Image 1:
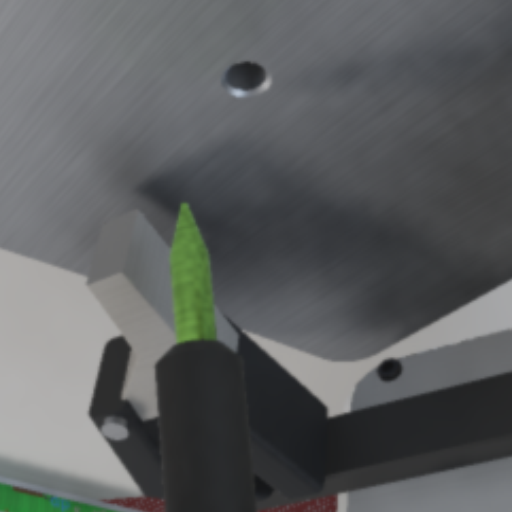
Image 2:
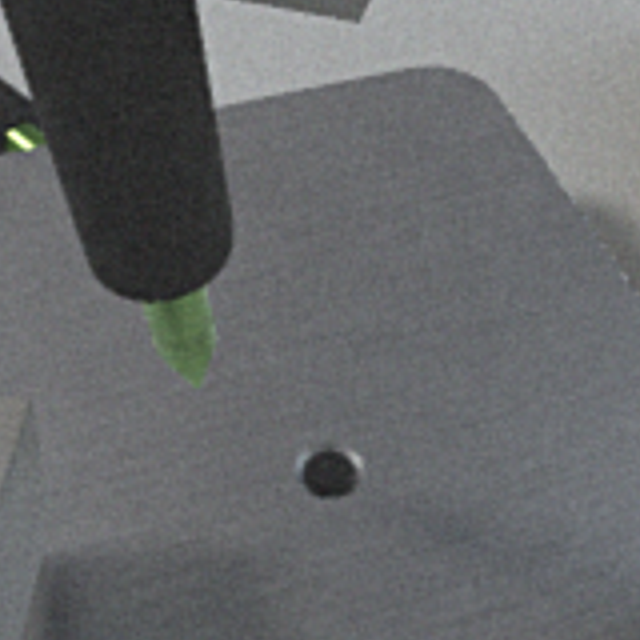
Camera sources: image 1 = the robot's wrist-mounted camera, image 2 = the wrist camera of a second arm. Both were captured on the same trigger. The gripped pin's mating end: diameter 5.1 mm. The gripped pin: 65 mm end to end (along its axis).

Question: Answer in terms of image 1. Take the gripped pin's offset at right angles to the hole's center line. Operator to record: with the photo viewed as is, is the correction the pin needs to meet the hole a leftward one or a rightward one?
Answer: Rightward
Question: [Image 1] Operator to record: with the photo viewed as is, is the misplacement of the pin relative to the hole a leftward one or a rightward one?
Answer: Leftward
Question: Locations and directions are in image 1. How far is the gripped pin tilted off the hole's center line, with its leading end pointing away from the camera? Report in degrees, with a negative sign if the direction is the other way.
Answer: -11
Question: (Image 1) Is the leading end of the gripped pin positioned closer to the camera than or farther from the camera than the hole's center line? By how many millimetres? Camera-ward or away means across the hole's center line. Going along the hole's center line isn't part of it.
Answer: farther, 7.4 mm
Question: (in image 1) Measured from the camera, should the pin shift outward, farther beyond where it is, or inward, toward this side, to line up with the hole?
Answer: Inward
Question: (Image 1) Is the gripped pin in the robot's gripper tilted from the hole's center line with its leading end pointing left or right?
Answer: left
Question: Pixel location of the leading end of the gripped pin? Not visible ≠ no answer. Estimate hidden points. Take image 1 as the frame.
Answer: [184, 204]
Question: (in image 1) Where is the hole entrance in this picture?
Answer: [246, 79]
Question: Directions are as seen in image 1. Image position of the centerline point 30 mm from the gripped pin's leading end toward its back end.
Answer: [203, 425]
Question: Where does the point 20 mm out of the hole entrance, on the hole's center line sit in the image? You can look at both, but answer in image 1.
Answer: [259, 193]
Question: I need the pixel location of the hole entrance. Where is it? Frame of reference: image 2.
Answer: [329, 470]
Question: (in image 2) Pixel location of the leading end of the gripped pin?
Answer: [197, 384]
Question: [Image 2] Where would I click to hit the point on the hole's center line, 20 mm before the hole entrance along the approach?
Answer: [338, 334]
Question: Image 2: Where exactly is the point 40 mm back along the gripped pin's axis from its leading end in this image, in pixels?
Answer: [116, 69]
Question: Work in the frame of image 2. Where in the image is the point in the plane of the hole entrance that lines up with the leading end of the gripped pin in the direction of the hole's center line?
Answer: [205, 483]
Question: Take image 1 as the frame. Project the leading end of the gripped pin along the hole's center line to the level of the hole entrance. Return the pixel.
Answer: [179, 121]
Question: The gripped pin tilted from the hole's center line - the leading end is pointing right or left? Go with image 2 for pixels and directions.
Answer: right
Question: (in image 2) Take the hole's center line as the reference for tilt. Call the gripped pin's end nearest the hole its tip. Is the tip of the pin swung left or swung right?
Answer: It's swung right.
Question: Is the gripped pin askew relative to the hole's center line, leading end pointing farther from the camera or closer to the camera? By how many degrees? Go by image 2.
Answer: farther, 10°
